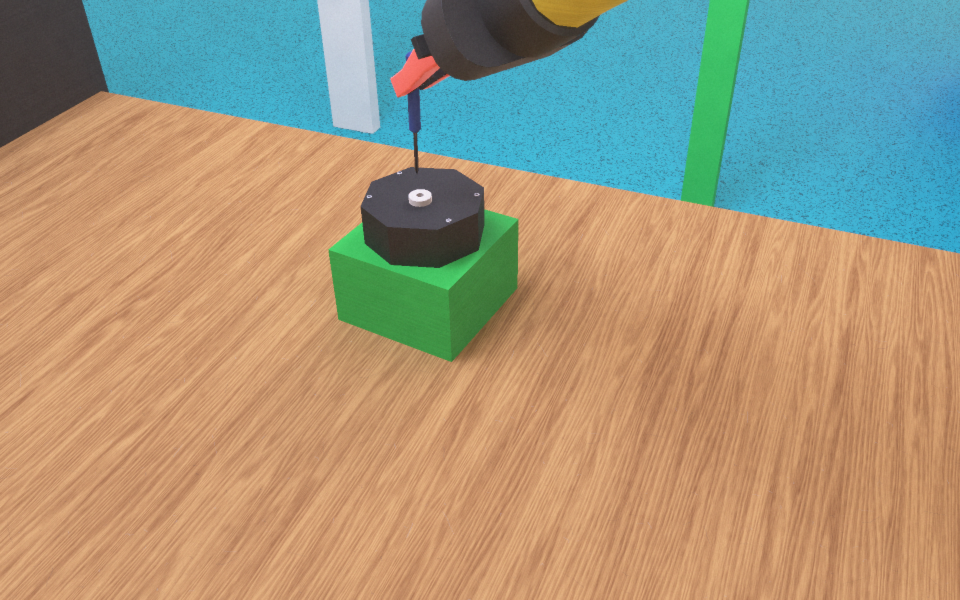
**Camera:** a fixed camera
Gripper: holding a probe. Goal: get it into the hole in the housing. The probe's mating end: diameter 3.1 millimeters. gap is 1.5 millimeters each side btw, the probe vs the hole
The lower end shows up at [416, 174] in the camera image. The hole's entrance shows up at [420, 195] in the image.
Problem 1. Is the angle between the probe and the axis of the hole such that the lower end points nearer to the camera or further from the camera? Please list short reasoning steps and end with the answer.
If it were straight, the probe would be seen about 61° from end-on
It's seen about 66° from end-on
Its back end leans 66 - 61 = 5° further from the camera, so its lower end points nearer to the camera
So: Nearer
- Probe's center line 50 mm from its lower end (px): [414, 112]
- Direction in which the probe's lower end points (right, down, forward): [0.00, 0.85, 0.53]
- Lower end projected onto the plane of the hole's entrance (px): [418, 193]
